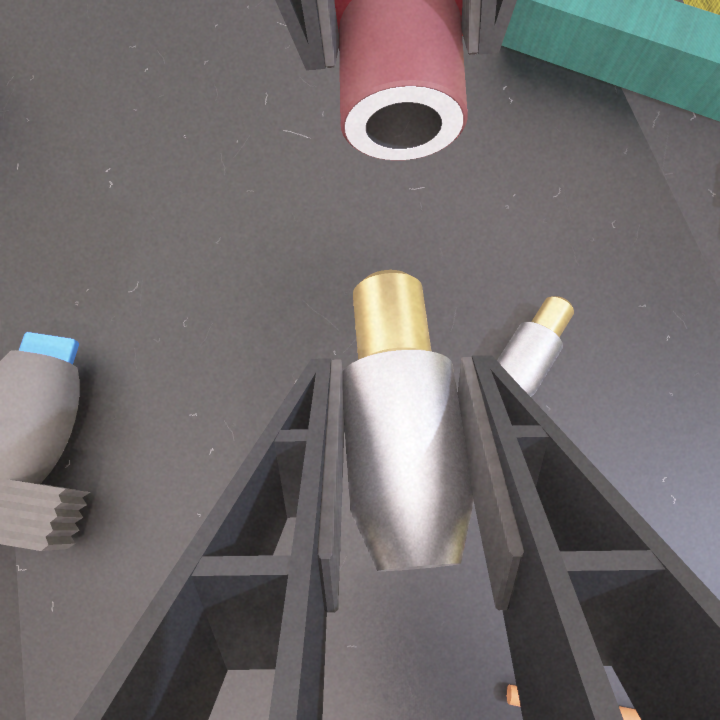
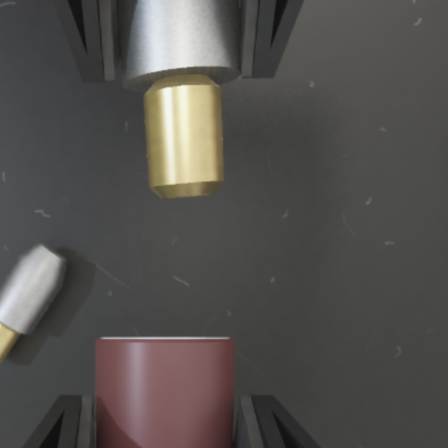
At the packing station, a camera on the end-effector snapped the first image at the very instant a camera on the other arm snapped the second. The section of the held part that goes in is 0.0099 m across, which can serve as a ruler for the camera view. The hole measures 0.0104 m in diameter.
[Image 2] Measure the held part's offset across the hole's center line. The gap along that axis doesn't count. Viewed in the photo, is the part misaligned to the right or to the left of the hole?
Right
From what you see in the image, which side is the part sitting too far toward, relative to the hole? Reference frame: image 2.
The right
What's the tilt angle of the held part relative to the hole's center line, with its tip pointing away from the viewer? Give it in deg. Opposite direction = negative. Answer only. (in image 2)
+11
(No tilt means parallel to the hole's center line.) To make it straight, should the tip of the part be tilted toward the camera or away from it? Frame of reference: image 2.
The tip should be tilted 11° toward the camera.
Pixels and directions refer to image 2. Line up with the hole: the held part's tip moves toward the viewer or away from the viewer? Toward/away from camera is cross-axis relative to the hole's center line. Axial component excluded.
Toward
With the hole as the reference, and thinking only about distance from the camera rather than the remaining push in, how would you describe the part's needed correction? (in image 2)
Closer to the camera
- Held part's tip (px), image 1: [386, 282]
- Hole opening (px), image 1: [403, 127]
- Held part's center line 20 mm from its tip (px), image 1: [401, 416]
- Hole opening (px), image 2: [164, 338]
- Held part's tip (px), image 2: [186, 196]
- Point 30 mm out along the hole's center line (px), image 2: [166, 83]
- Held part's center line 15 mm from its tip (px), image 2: [180, 72]
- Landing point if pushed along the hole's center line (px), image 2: [185, 337]
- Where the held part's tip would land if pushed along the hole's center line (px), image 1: [382, 163]
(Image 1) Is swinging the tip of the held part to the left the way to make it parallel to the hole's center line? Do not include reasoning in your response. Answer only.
No
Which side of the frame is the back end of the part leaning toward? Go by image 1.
Right
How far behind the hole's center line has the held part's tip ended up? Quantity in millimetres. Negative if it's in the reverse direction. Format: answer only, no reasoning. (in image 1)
+9
